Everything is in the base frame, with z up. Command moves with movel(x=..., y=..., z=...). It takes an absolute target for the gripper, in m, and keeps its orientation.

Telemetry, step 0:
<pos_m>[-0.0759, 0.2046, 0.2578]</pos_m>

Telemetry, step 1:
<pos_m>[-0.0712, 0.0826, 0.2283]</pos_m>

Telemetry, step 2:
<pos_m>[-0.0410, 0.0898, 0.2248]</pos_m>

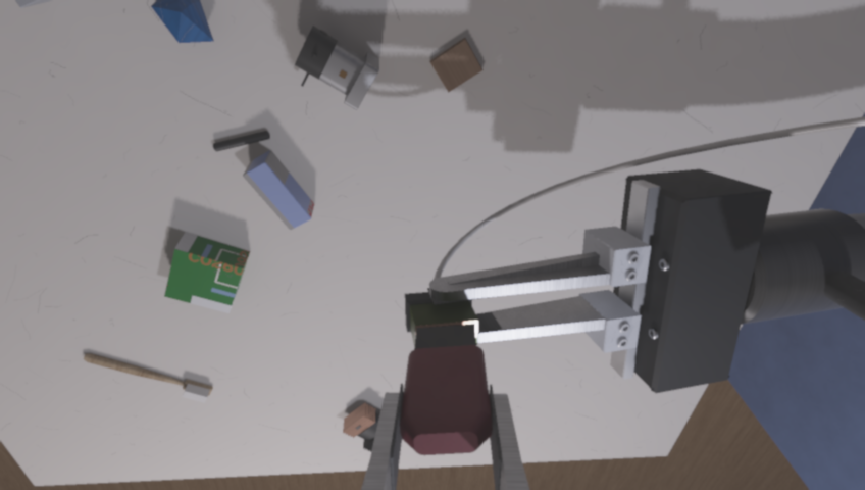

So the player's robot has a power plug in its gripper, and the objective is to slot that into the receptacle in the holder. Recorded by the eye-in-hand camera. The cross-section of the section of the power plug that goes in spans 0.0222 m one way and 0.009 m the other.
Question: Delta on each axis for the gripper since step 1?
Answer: [0.0302, 0.0072, -0.0035]
